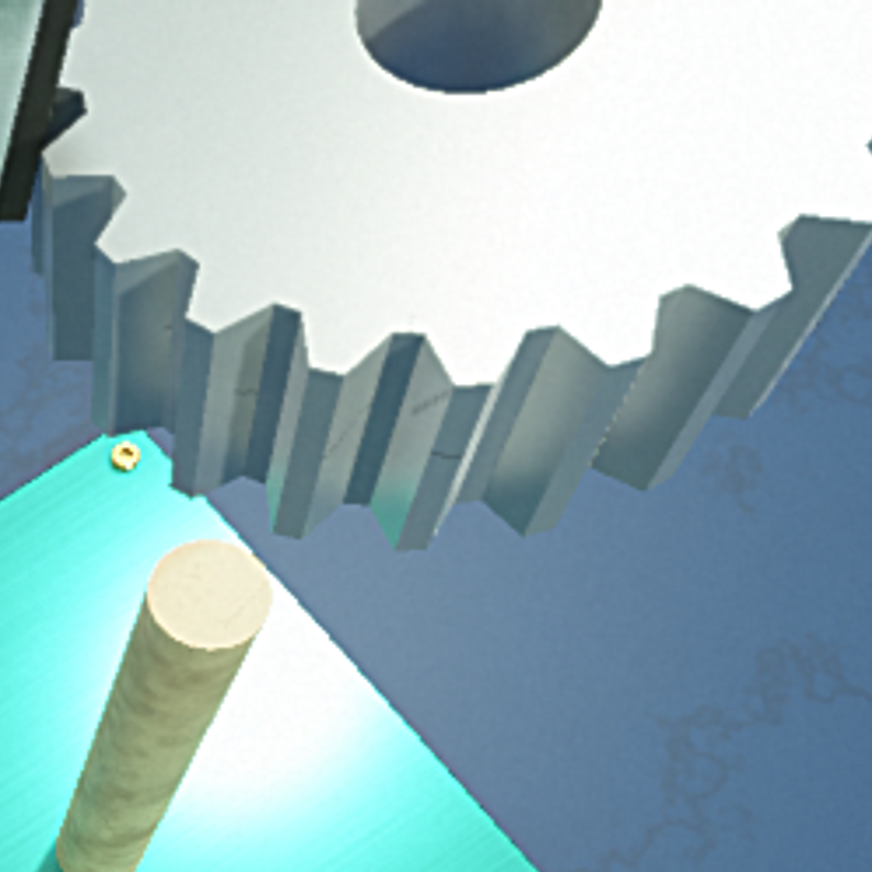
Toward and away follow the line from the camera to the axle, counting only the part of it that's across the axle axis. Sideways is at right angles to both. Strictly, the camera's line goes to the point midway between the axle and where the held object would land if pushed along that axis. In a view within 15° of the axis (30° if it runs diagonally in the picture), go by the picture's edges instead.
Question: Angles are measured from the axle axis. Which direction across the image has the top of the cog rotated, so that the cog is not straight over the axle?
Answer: Left
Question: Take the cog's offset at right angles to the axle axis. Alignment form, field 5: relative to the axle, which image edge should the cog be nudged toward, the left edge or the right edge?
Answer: Left edge
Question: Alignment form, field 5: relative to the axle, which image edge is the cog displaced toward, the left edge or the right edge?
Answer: Right edge
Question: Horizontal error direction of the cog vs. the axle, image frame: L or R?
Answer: R
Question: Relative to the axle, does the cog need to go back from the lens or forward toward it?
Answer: Forward toward the lens, 2.8 mm.
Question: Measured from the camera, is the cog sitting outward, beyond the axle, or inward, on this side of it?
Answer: Outward
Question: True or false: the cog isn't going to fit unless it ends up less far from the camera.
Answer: True
